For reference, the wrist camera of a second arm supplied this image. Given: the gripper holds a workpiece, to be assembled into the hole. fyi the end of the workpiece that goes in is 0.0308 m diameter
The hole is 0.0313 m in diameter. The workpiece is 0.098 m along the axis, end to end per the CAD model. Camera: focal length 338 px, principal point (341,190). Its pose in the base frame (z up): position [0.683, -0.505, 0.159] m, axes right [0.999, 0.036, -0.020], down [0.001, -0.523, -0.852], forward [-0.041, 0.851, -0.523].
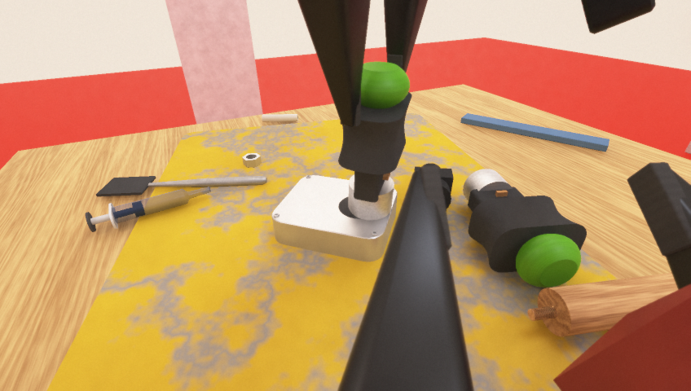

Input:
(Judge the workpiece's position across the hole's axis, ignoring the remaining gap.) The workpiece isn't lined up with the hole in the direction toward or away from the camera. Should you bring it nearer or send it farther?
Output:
Farther
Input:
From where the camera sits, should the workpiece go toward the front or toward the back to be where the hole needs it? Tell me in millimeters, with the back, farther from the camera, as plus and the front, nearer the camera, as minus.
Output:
+2.8 mm
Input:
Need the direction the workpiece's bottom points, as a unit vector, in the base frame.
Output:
[-0.03, 0.05, -1.00]
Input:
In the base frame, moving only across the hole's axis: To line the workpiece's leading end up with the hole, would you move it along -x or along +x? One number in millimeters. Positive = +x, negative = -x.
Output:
-6.9
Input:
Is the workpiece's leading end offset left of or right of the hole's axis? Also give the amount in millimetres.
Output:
right, 7.0 mm
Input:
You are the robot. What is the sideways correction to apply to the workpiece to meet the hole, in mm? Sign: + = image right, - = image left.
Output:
-7.0 mm
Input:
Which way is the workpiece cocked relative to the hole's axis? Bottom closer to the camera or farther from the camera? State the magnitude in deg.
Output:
farther, 3°
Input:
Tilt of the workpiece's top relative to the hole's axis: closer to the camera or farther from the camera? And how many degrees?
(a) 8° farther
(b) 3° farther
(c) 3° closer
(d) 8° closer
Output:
c
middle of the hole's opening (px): (359,206)
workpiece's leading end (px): (369,207)
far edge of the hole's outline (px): (360,194)
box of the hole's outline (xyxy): [338, 194, 381, 218]
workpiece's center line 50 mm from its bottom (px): (374,144)
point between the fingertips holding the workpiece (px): (374,107)
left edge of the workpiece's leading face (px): (349,206)
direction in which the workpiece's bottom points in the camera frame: [-0.01, 0.82, 0.57]
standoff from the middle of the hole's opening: 1.0 mm
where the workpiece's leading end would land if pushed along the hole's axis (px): (369,208)
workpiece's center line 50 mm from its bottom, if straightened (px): (371,142)
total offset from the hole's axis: 7.6 mm
